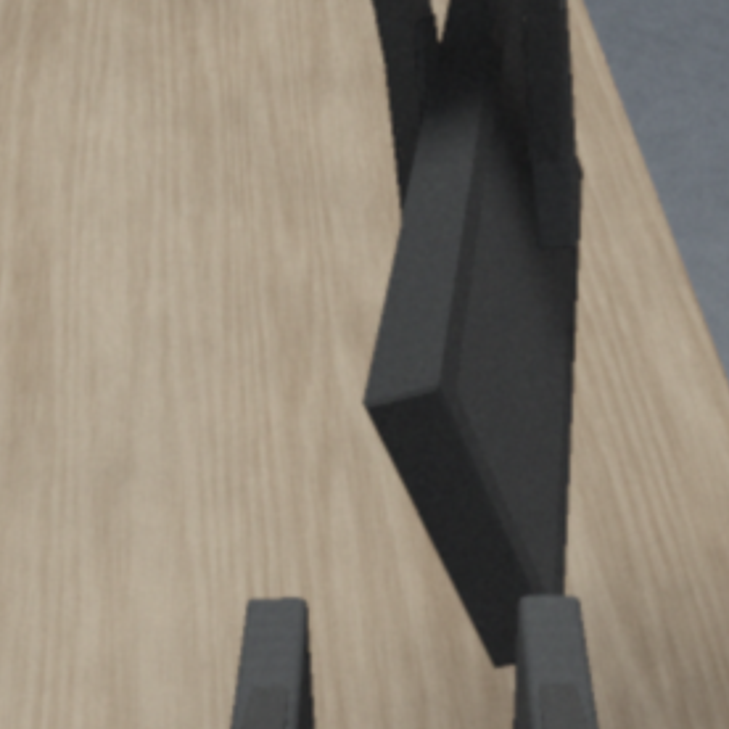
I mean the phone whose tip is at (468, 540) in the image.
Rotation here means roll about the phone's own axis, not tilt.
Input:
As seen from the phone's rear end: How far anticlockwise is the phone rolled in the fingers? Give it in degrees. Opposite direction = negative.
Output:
-13
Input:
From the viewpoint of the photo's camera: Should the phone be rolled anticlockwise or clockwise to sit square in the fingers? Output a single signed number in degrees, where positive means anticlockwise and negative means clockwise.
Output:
-13
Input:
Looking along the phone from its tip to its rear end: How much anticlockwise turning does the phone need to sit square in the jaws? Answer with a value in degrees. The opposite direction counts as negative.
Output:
-13
